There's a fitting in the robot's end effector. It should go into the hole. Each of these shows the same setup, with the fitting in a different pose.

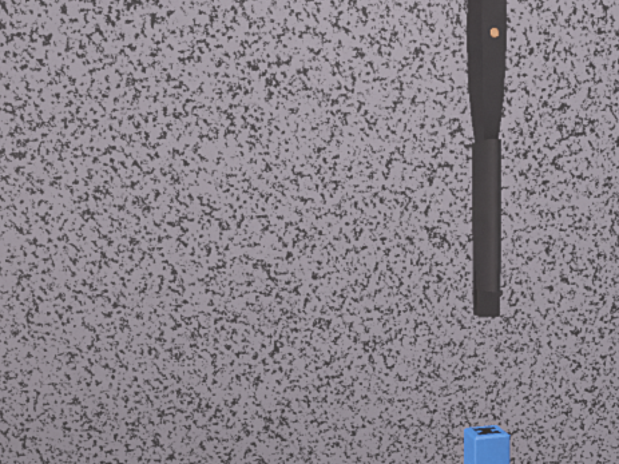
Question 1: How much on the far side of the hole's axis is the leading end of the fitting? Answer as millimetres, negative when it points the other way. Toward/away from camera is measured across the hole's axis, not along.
0
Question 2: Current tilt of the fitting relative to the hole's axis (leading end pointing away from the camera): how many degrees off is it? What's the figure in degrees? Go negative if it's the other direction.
0
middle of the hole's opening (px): (486, 430)

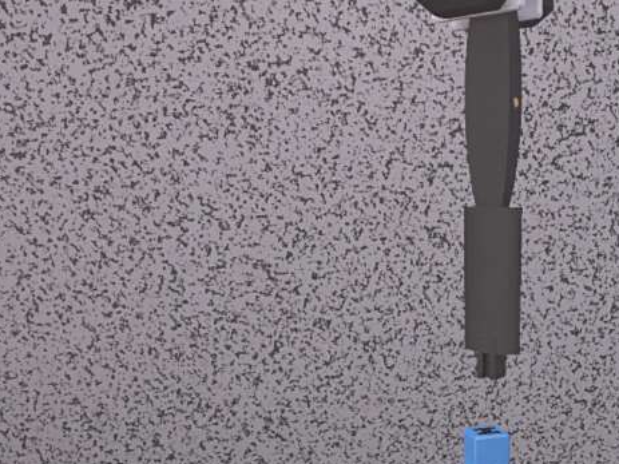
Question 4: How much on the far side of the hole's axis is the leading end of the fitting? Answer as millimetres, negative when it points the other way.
-3
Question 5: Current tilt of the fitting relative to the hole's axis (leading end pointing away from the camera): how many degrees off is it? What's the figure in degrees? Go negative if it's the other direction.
2
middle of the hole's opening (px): (486, 430)

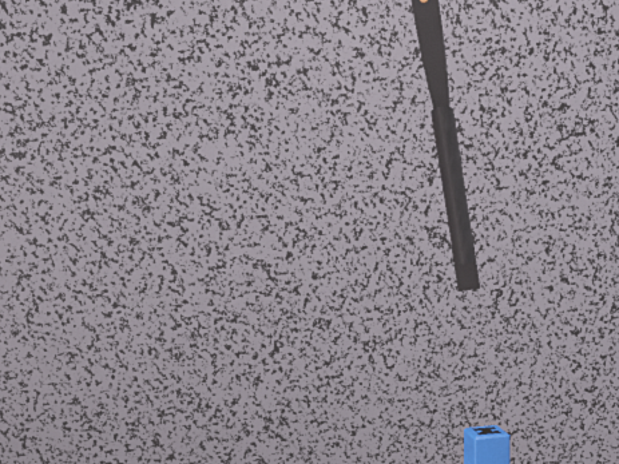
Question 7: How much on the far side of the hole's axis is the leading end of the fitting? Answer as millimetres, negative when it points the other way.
-1
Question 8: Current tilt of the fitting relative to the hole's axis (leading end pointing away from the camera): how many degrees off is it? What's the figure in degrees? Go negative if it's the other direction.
0
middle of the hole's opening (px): (486, 430)

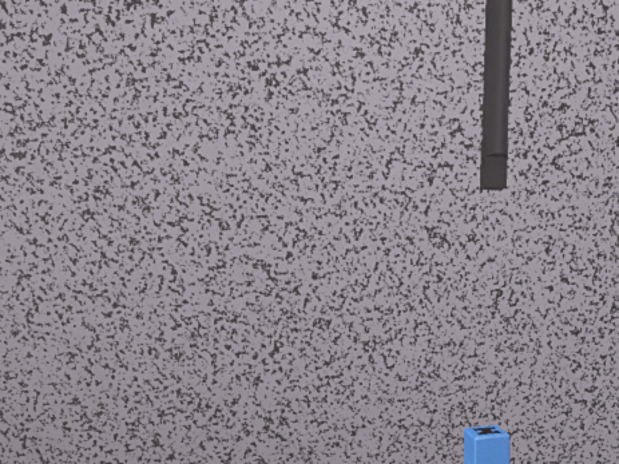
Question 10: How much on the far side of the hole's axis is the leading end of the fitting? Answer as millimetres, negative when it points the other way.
-3
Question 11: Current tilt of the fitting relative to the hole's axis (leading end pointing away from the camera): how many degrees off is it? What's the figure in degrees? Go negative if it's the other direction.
-5
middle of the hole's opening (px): (486, 430)
